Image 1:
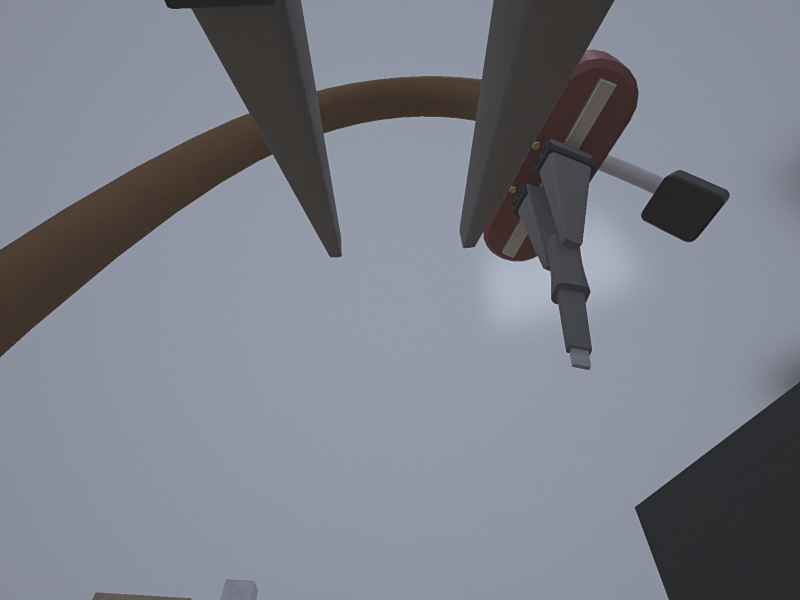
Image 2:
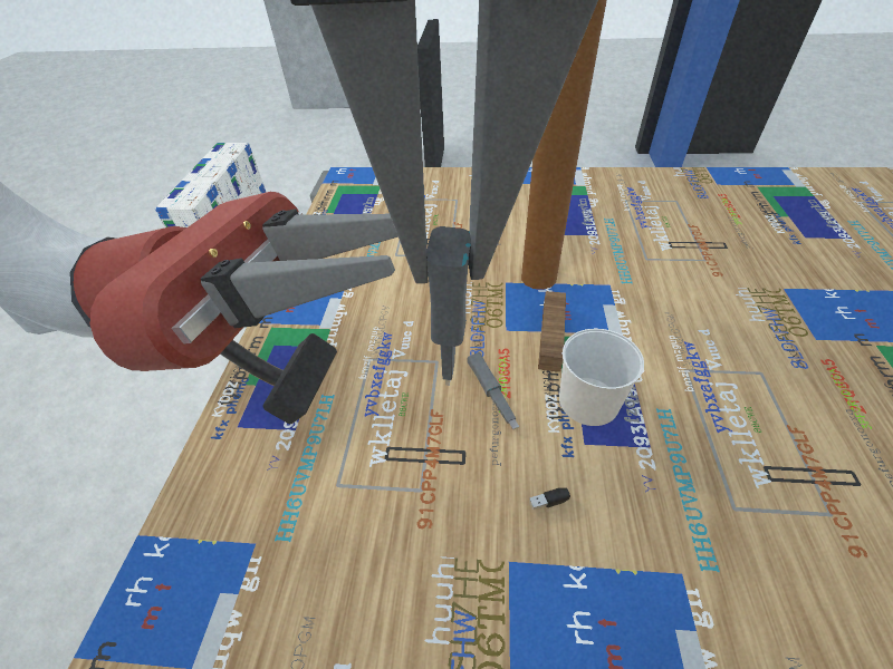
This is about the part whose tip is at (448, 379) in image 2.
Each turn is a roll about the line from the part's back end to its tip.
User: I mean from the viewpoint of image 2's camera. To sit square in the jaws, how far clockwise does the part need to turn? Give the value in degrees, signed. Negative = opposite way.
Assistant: -13.7
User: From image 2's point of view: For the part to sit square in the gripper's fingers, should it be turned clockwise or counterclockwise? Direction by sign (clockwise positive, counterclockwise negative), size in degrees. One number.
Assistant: -13.7
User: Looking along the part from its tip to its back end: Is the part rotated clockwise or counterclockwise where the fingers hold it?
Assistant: Counterclockwise
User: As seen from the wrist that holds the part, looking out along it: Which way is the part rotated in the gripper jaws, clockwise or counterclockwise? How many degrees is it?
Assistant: Clockwise, 13.7°
